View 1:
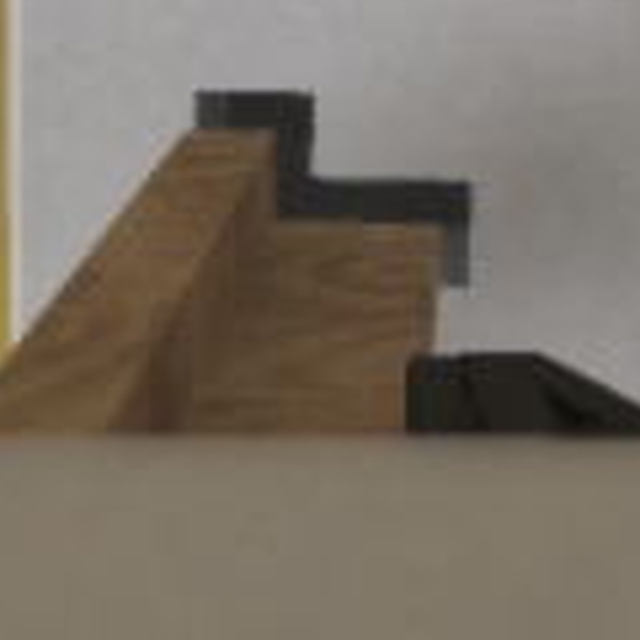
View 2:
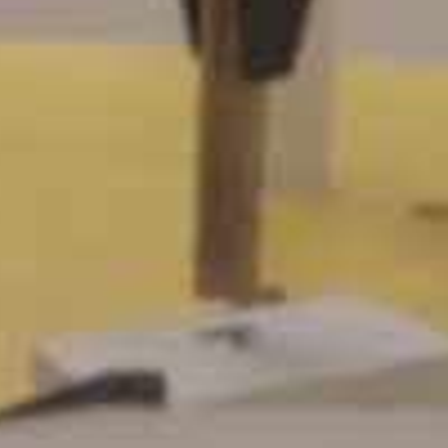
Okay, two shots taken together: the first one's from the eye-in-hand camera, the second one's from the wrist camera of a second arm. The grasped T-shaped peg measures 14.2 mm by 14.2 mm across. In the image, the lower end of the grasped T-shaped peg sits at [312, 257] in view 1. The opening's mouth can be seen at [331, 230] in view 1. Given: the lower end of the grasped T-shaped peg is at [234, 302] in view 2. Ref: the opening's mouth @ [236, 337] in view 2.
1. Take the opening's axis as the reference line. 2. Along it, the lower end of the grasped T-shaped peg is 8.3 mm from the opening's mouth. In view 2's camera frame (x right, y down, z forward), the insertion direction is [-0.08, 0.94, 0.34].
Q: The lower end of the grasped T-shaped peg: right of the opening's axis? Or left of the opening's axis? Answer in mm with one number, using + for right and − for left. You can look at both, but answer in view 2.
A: -0.4
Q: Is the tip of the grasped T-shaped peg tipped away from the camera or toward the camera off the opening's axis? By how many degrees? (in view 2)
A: 0 degrees
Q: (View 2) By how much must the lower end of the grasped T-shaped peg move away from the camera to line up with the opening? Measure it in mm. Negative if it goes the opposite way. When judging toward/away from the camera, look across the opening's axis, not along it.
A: -0.4
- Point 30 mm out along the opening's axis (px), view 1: [293, 329]
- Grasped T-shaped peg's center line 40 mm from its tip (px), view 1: [258, 409]
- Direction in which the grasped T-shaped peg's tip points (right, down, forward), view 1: [0.08, -0.22, 0.97]
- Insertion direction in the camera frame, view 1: [0.09, -0.22, 0.97]
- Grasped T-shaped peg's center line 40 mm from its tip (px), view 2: [240, 127]
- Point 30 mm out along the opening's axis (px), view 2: [238, 209]
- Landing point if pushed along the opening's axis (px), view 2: [234, 337]
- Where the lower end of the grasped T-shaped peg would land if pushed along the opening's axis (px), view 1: [322, 233]
